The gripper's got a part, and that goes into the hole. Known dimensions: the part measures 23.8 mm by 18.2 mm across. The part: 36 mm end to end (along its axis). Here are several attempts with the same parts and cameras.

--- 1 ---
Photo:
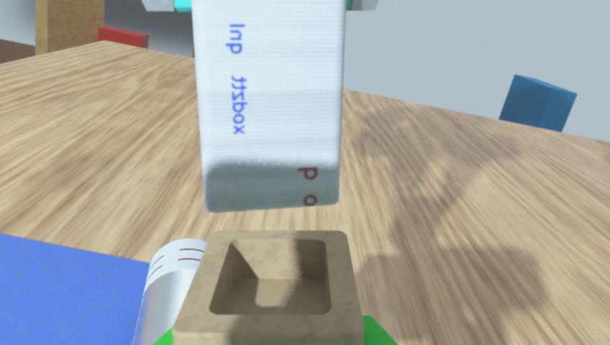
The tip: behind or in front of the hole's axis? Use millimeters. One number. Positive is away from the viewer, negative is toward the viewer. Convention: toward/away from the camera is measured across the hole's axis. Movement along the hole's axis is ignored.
-3.5
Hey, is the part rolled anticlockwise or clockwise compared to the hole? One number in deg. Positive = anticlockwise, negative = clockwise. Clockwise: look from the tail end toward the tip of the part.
11
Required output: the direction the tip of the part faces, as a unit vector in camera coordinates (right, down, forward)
[-0.01, 0.95, 0.33]

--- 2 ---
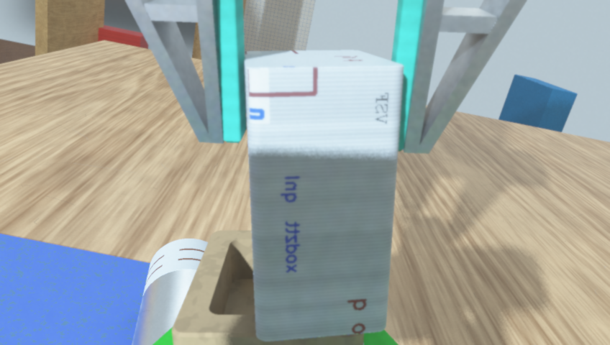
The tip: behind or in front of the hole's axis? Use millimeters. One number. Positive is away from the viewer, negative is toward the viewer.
-8.0
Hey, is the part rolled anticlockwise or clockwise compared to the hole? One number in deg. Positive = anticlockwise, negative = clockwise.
7
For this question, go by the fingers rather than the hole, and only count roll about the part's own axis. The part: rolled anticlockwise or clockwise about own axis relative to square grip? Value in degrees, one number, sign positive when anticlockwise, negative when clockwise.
11
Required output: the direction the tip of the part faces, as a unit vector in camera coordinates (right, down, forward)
[0.00, 0.95, 0.33]

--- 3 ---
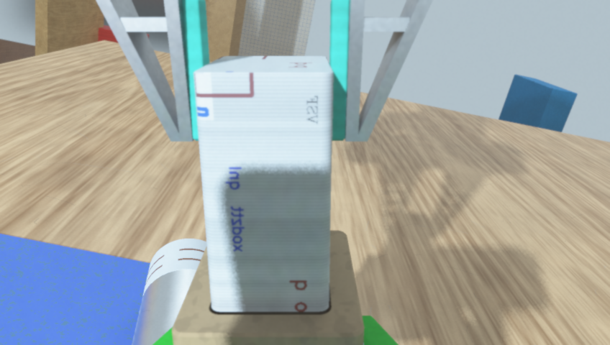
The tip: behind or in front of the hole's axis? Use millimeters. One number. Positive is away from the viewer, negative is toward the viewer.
0.0
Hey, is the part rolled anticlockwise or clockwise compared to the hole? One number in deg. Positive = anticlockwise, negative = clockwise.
0
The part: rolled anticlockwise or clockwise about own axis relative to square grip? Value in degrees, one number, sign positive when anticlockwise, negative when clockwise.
0
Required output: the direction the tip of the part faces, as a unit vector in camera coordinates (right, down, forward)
[0.00, 0.95, 0.33]

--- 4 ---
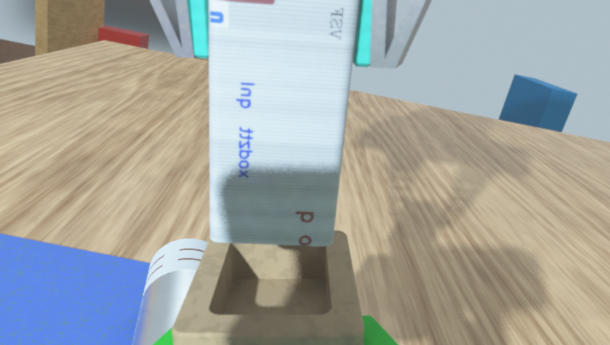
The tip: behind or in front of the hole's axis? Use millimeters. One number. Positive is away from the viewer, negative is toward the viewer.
0.2
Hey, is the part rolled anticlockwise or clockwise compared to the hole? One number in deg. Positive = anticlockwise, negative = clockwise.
3
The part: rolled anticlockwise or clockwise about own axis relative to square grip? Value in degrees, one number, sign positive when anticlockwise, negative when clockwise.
24
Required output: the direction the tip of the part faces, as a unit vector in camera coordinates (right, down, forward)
[-0.07, 0.92, 0.37]

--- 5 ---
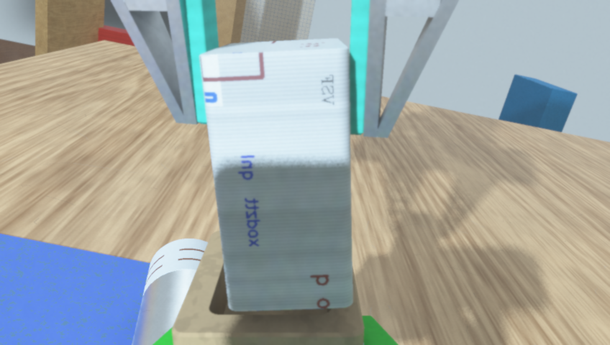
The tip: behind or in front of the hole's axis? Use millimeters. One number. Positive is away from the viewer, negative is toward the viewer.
-3.7
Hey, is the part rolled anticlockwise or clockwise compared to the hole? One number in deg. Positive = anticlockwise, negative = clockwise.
-1
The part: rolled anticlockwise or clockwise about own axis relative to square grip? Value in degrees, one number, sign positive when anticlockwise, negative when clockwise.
11
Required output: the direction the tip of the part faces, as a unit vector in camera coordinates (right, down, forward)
[0.05, 0.95, 0.32]

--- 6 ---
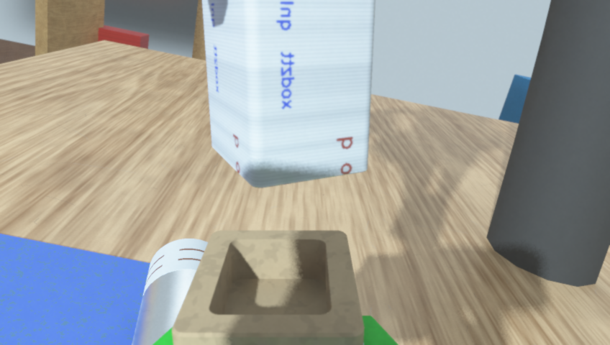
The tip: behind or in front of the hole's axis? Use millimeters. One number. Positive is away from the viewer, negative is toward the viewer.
-0.2
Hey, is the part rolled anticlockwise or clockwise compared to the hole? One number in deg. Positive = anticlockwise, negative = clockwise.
25
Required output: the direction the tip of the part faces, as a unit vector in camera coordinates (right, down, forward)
[0.00, 0.95, 0.33]

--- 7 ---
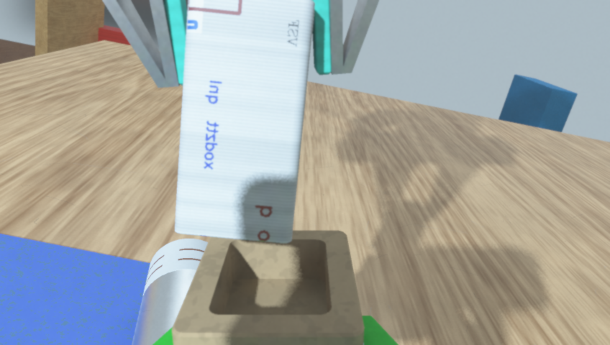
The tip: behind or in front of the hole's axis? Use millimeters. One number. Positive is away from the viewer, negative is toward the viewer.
4.1
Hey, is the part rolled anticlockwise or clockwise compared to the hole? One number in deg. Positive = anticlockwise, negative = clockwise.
0
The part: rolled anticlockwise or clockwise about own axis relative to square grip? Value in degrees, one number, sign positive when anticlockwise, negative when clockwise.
-3
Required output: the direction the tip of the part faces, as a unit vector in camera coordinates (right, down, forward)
[-0.10, 0.98, 0.15]
